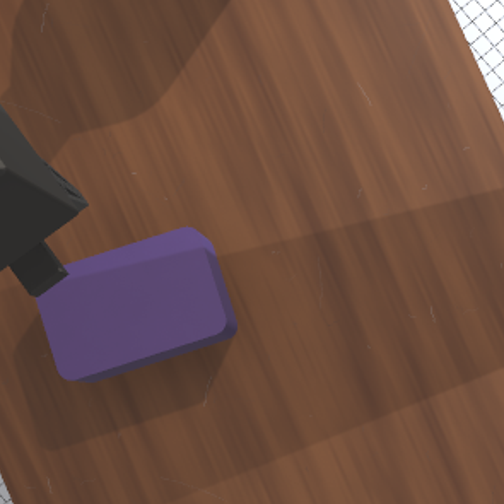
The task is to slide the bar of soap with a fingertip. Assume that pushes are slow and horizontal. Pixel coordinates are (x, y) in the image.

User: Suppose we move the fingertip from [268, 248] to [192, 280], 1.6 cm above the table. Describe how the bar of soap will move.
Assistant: It slides along with almost no turn.
